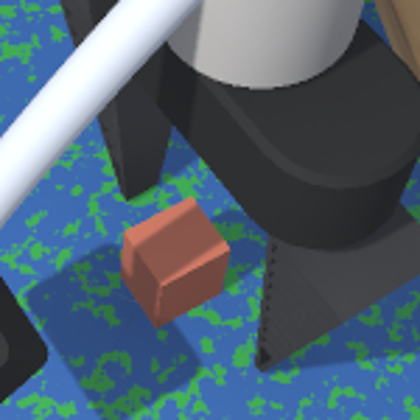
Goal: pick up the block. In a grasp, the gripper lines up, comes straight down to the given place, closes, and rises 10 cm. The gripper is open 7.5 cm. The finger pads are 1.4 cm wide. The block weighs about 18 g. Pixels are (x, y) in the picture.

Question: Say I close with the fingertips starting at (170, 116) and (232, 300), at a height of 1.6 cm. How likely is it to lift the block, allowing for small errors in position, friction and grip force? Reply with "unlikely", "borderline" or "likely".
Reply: unlikely
